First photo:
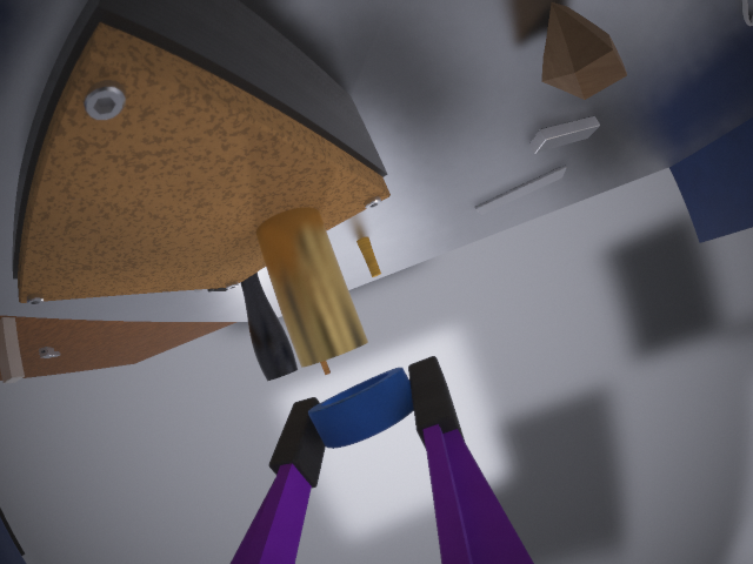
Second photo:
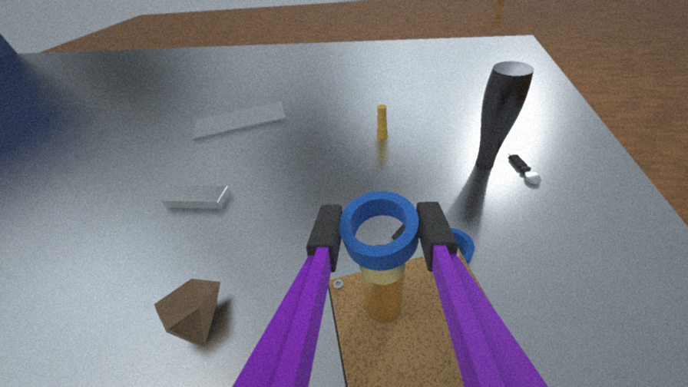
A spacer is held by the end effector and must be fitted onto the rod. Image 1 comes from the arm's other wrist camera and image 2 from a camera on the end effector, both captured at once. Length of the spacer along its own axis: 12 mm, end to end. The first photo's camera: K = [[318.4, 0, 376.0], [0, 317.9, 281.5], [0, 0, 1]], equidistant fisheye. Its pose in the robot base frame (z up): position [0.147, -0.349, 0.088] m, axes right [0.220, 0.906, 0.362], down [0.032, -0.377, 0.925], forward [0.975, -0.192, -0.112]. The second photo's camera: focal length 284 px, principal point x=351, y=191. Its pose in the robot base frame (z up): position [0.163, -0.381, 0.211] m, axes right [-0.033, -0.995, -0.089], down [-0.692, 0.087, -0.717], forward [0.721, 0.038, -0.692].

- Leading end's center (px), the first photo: x=355, y=389
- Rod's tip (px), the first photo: x=334, y=354
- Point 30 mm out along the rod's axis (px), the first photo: x=371, y=442
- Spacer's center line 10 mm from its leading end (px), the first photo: x=369, y=416
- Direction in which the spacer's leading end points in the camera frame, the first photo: [-0.44, -0.88, 0.19]
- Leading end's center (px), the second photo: x=381, y=236
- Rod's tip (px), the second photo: x=382, y=263
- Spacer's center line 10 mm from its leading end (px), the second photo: x=378, y=223
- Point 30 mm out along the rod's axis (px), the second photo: x=380, y=222
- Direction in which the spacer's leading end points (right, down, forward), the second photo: [0.19, 0.66, 0.72]
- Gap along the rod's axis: 13.0 mm
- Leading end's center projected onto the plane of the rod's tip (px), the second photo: x=381, y=253
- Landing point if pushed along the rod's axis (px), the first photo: x=340, y=351

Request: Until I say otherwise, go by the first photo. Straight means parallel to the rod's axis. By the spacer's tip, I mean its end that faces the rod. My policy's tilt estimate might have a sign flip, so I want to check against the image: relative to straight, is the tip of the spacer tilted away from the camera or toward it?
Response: The tip is tilted away from the camera.

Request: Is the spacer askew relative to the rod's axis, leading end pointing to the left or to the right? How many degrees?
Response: 4° left

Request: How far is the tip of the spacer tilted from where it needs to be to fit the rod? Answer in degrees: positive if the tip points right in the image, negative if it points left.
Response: -4°

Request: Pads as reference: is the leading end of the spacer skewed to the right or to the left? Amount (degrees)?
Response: 6° left

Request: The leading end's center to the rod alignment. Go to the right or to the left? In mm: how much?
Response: 1.8 mm left

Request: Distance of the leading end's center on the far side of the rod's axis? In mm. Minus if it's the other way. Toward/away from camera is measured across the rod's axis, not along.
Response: +5.4

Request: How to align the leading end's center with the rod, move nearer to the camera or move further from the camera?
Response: Nearer

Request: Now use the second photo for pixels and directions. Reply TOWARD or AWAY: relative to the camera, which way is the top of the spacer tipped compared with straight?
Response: TOWARD

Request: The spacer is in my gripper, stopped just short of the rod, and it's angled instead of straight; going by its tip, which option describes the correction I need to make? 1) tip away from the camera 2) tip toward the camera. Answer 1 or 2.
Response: 2
